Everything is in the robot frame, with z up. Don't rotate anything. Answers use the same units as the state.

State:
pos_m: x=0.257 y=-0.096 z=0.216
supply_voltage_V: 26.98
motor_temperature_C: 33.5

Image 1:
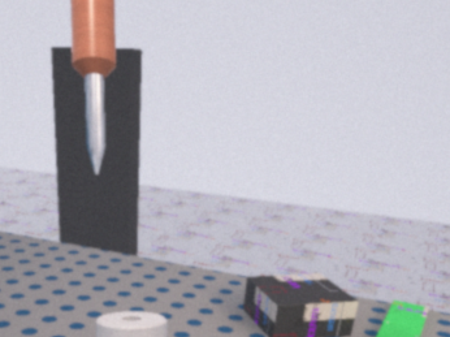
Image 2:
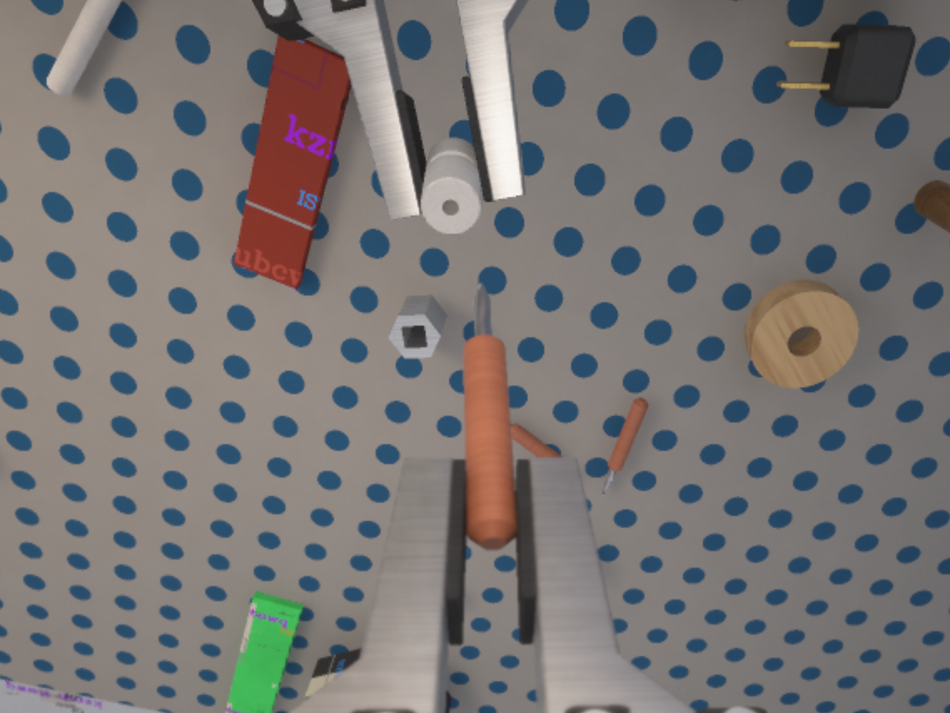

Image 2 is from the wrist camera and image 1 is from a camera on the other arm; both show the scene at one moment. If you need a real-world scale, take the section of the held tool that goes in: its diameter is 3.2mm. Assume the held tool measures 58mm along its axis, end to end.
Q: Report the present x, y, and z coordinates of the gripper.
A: x=0.257 y=-0.096 z=0.216
